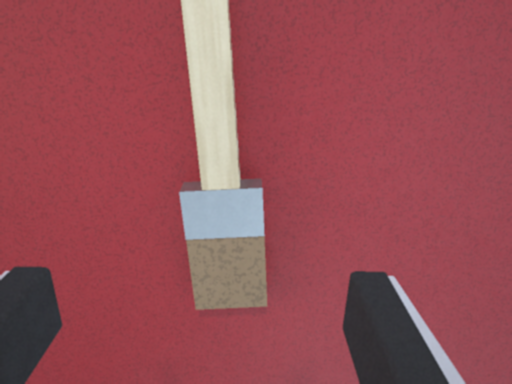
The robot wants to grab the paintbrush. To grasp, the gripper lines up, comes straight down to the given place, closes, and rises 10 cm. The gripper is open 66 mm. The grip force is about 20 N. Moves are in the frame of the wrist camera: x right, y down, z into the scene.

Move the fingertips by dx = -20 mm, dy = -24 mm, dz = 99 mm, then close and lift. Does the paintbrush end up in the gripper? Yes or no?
No

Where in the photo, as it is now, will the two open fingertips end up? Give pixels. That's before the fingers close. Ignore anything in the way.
[123, 193] and [257, 195]

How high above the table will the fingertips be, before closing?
7 mm

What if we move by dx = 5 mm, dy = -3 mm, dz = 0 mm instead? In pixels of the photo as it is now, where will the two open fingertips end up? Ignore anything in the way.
[80, 285] and [368, 289]

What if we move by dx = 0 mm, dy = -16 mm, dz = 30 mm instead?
[109, 218] and [322, 221]
